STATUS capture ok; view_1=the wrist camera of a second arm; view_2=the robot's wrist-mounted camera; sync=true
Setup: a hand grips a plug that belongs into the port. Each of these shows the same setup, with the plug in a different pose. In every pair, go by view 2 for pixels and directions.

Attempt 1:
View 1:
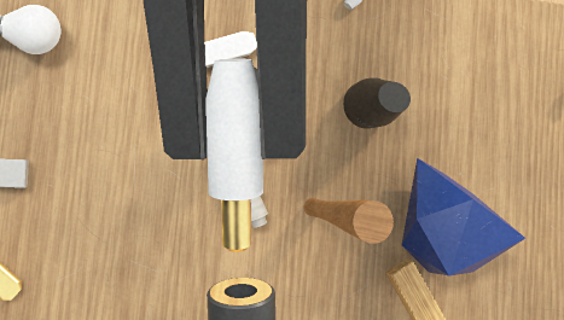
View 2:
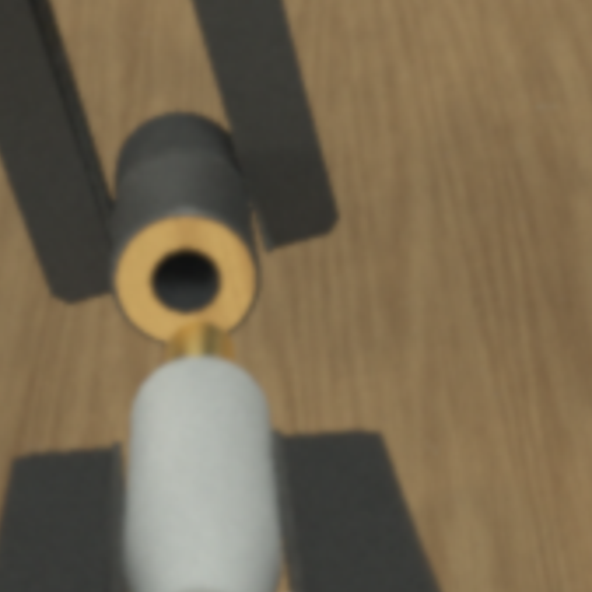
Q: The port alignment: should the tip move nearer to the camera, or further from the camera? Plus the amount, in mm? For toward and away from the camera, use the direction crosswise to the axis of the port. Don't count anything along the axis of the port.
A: Nearer, 2 mm
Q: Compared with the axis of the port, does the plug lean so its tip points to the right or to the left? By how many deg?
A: Right, 2 degrees
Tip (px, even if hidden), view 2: (200, 348)
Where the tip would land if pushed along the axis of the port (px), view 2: (197, 302)

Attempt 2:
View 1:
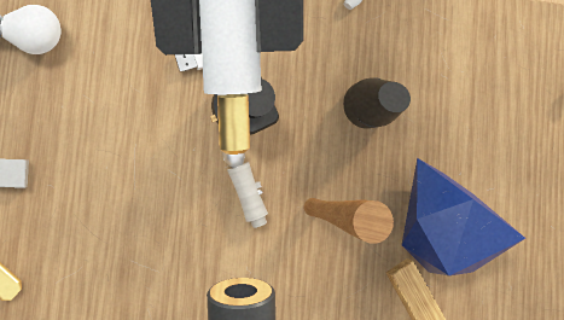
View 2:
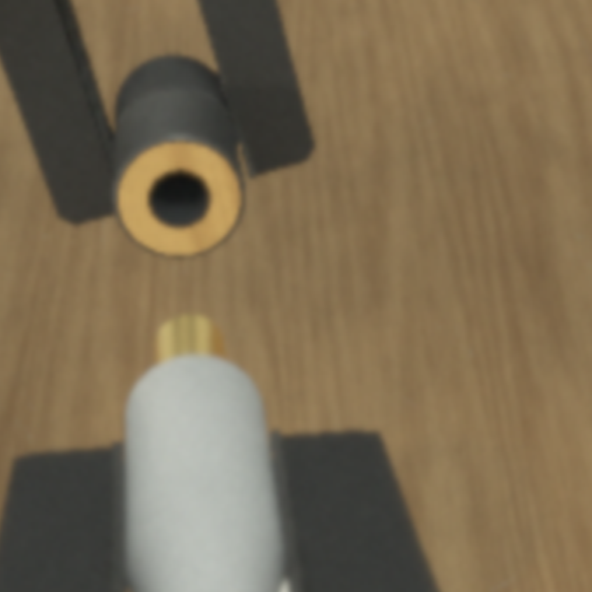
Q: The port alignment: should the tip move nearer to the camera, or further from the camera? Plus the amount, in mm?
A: 0 mm
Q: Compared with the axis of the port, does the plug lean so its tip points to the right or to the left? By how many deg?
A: 0 degrees
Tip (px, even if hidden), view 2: (189, 341)
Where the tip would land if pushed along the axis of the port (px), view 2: (179, 198)
